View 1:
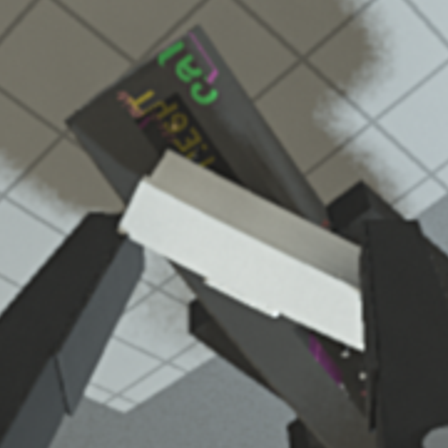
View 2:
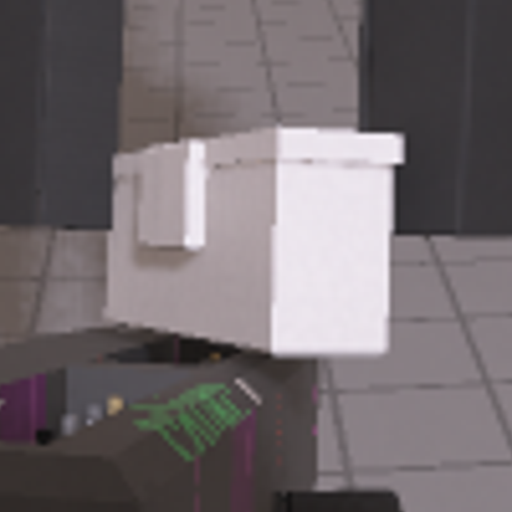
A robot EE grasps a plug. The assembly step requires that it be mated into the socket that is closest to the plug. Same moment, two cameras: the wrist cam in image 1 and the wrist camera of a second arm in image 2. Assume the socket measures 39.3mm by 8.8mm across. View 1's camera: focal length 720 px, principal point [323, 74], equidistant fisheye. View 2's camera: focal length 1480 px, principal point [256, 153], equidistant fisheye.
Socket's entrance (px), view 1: [226, 204]
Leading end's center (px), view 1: [266, 226]
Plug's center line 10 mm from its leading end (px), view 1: [260, 255]
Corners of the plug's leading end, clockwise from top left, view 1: [169, 149], [384, 258], [358, 297], [147, 192]
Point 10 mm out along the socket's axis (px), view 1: [216, 230]
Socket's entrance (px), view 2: [191, 347]
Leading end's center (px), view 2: [226, 337]
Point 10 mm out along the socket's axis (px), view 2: [195, 228]
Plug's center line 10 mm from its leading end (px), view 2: [230, 210]
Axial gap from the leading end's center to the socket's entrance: 1.4 mm
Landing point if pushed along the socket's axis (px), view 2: [225, 354]
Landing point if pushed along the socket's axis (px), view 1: [266, 223]

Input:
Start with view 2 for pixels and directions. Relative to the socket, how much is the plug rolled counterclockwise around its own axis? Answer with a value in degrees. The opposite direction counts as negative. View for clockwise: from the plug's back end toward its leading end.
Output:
28

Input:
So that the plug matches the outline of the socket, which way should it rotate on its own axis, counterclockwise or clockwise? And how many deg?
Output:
28° clockwise

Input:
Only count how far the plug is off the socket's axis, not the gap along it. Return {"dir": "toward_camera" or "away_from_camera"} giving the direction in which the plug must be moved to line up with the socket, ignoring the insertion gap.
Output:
{"dir": "away_from_camera"}

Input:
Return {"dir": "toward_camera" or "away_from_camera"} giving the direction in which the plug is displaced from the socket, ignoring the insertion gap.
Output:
{"dir": "toward_camera"}

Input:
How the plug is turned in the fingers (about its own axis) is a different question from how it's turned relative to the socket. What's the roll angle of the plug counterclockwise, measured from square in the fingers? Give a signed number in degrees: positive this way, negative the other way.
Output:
-28

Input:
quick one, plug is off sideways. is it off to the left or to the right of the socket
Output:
to the right

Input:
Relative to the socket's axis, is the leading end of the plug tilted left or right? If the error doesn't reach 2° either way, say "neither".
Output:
neither
